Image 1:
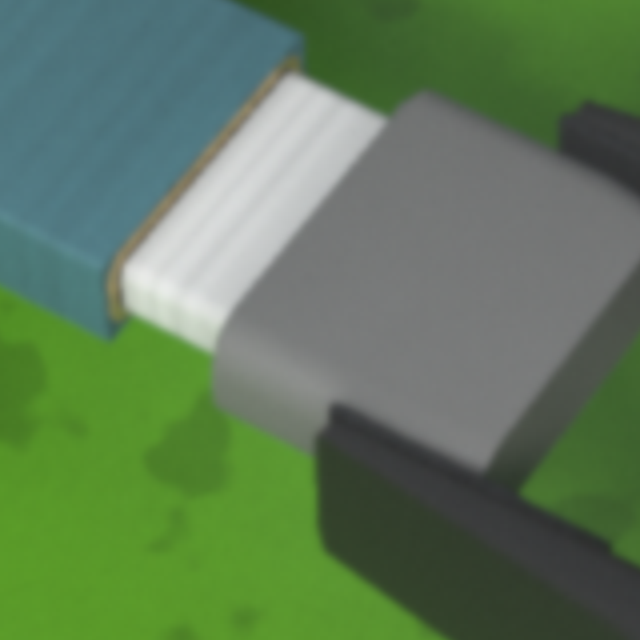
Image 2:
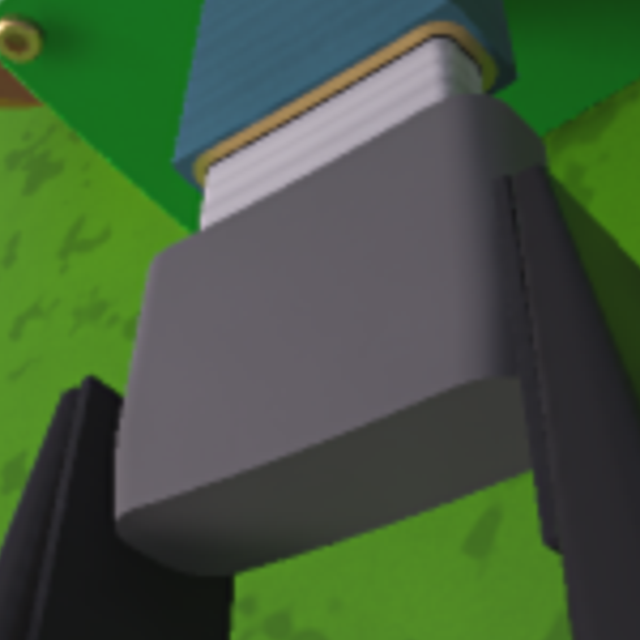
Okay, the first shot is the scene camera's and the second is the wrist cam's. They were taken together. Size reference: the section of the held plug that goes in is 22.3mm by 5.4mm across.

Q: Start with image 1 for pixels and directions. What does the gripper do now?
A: It's lined up and straight, so guide it straight in.
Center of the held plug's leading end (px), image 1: [208, 188]
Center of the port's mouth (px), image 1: [206, 186]
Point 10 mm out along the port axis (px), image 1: [323, 245]
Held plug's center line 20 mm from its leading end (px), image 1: [443, 305]
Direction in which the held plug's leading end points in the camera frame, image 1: [-0.86, -0.44, 0.28]
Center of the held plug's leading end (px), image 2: [340, 127]
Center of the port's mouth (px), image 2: [340, 126]
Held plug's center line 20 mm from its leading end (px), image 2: [337, 337]
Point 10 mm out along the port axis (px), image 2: [339, 221]
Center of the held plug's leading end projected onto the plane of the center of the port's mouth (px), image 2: [340, 126]
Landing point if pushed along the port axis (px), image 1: [206, 187]
